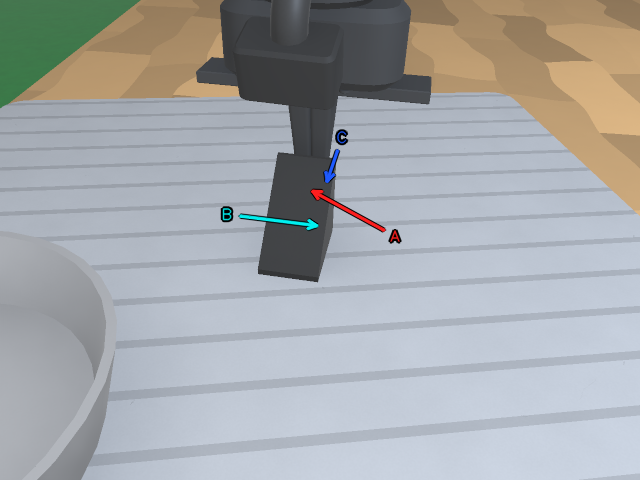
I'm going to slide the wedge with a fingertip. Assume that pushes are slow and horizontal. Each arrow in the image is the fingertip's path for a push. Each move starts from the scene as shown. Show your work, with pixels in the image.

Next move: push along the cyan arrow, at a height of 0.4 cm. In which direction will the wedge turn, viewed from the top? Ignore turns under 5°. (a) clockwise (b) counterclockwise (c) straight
Center of mass: (300, 219)
Path: (240, 216) to (316, 225)
Looking along the push, its line passes 1.2 cm left of the center of mass.
Pushing on the left turns it clockwise.
Answer: a

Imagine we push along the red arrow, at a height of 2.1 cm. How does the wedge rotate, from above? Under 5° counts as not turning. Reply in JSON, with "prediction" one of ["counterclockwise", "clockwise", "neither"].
Center of mass: (300, 219)
Path: (383, 230) to (312, 191)
Looking along the push, its line passes 1.6 cm right of the center of mass.
Pushing on the right turns it counterclockwise.
Answer: {"prediction": "counterclockwise"}
